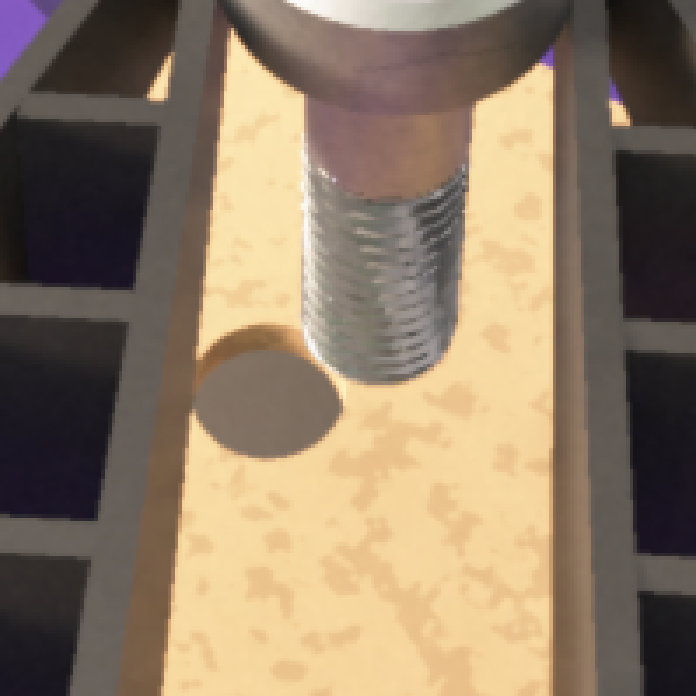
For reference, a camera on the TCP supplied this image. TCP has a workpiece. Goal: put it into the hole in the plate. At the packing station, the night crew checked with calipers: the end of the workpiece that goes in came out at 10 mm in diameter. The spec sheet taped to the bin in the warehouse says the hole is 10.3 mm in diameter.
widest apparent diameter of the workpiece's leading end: 152 px
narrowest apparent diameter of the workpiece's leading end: 129 px
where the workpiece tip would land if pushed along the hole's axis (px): (374,402)
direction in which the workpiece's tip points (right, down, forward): [0.00, 0.64, 0.77]
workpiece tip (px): (378,323)
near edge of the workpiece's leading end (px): (377,389)
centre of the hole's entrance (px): (267,390)
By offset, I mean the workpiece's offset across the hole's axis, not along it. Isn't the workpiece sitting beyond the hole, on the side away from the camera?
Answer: No
